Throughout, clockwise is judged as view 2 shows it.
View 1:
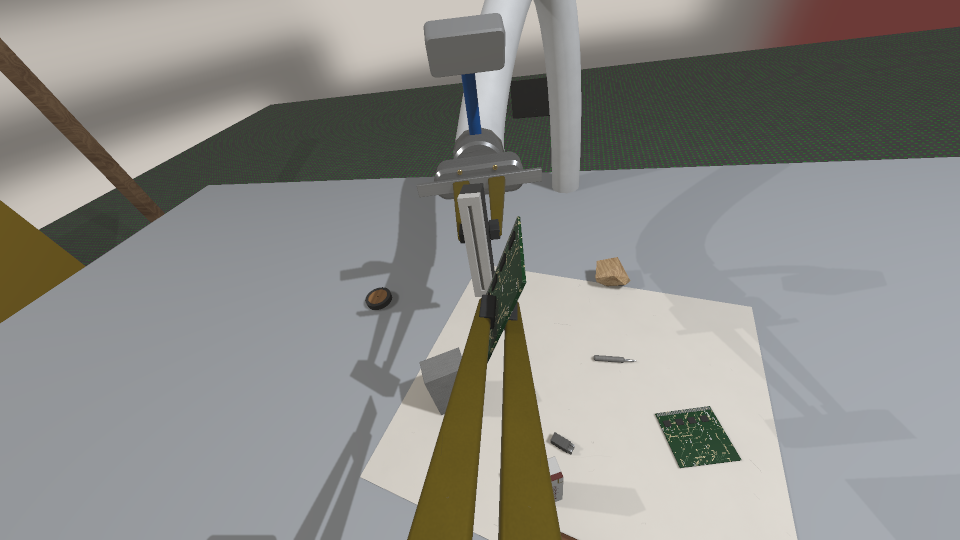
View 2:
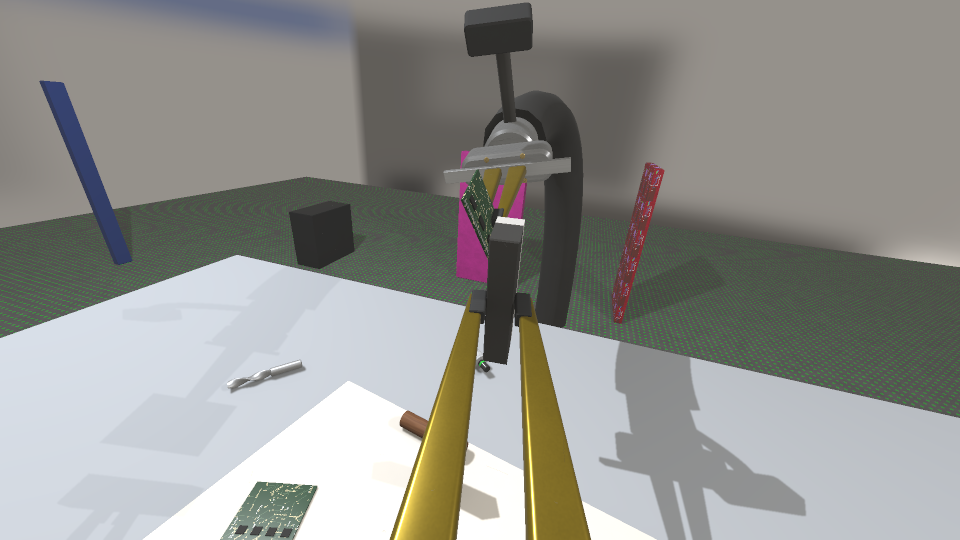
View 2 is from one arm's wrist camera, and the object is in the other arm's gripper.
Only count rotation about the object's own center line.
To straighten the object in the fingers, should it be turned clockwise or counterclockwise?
Clockwise

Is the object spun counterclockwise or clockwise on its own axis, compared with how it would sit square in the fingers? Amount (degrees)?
Counterclockwise, 14°
